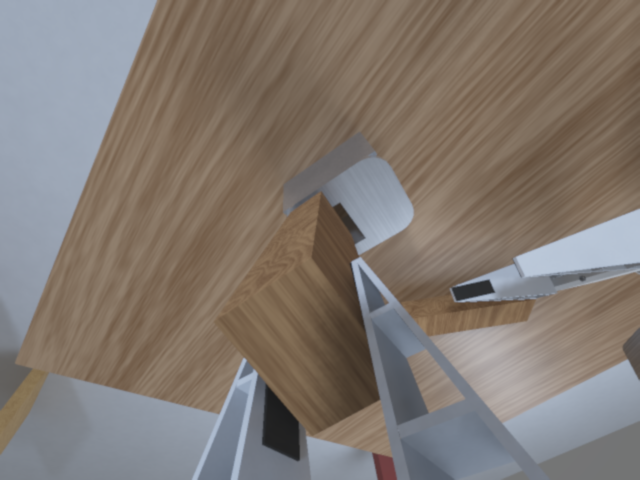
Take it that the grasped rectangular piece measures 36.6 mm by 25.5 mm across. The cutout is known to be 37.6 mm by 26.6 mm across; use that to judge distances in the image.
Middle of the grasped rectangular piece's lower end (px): (321, 223)
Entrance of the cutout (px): (338, 230)
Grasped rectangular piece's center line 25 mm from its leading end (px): (320, 232)
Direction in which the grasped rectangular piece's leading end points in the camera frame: [0.02, -0.25, 0.97]
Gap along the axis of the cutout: 9.1 mm
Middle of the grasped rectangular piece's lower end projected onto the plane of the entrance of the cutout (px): (320, 217)

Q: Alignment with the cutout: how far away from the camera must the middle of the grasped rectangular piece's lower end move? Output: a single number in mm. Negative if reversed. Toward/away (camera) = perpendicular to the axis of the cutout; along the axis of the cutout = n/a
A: 14.4

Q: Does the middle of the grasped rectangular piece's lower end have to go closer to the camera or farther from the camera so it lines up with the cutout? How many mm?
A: 14.4 mm farther

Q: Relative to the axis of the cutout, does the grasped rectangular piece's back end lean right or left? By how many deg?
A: 2° left

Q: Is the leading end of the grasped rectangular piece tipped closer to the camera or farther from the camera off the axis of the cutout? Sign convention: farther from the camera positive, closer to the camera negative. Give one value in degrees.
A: 20

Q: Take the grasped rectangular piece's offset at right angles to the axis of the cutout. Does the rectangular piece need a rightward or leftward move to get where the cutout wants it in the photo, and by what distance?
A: Rightward, 10.7 mm

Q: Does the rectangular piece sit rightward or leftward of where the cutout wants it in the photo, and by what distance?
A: Leftward, 10.7 mm
